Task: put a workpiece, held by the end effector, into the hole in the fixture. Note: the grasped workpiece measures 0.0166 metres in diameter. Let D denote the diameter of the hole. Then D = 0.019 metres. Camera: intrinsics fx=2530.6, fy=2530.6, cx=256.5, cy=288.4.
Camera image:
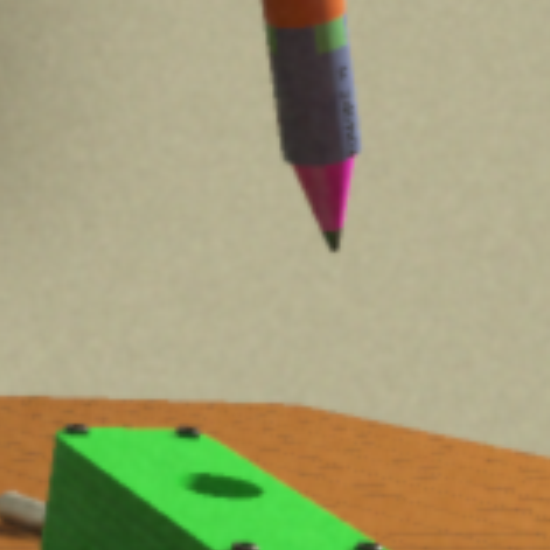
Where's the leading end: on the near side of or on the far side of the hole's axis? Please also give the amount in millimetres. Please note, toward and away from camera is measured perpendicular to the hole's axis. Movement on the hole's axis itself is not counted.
Hard to tell from this view: somewhere between 3.0 mm to the far side and 16.0 mm to the far side. A closer look or another angle would help.
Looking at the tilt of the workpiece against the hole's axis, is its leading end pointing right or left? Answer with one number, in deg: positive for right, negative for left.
15
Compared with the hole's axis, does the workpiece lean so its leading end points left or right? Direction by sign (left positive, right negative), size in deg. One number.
-15
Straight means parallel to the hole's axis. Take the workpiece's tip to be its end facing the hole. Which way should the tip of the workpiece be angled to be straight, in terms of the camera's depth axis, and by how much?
Toward the camera, 14°
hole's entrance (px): (219, 486)
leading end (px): (334, 251)
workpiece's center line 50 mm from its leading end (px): (305, 23)
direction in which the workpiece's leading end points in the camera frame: [0.13, 0.91, 0.39]
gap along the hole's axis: 51.8 mm
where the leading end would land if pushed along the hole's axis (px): (299, 490)
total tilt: 20 degrees
